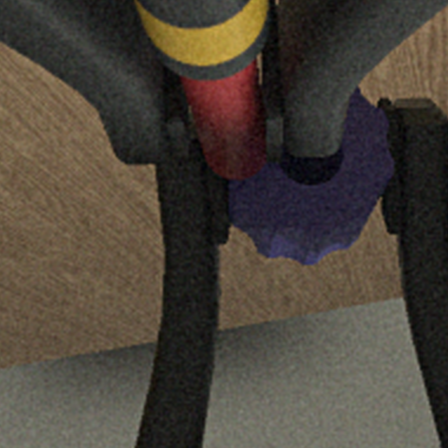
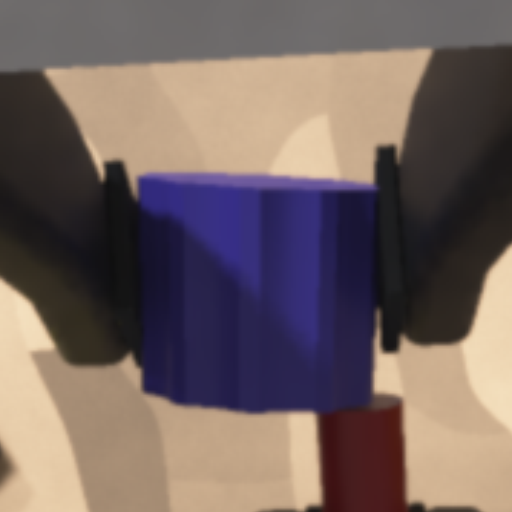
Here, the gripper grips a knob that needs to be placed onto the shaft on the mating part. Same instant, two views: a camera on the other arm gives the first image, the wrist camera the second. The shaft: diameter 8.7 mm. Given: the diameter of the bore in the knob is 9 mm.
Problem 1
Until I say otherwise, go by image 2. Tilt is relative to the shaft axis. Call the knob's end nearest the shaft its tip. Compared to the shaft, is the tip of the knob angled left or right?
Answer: Left.

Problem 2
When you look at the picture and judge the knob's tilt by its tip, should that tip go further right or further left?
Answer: The tip should go further right.

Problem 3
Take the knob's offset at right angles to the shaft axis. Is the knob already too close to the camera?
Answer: Yes

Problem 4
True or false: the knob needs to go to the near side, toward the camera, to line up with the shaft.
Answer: False

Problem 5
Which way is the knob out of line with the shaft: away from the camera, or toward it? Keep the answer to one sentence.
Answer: It is out of line toward the camera.

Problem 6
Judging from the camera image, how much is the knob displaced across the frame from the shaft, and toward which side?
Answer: 9.5 mm toward the left

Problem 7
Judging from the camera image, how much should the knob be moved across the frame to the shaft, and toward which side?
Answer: 9.5 mm toward the right

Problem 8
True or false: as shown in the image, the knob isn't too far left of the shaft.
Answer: False
